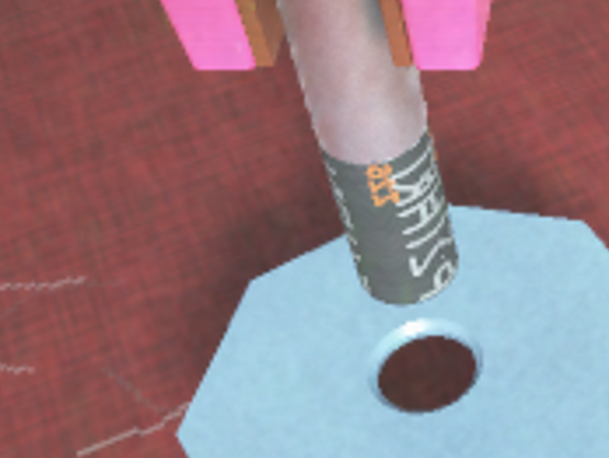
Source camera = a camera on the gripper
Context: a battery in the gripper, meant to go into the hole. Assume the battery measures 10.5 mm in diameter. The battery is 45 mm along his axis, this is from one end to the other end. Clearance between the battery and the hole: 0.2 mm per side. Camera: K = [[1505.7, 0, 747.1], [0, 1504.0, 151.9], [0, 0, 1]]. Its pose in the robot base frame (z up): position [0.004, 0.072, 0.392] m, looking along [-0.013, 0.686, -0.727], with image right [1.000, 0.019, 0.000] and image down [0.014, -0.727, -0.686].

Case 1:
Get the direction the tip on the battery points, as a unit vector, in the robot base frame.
[0.00, 0.00, -1.00]

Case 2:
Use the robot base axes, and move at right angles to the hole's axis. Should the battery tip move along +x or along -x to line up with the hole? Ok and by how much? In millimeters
+x, 0.2 mm

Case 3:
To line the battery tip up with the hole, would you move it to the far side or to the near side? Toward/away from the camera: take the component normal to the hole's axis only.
Near side

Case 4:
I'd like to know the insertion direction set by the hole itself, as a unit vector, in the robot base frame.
[0.00, 0.00, -1.00]
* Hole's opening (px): (425, 365)
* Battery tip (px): (409, 268)
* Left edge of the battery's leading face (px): (362, 281)
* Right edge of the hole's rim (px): (473, 351)
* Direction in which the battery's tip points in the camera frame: [0.00, 0.69, 0.73]
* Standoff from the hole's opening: 12.7 mm
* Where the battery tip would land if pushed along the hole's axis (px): (427, 339)
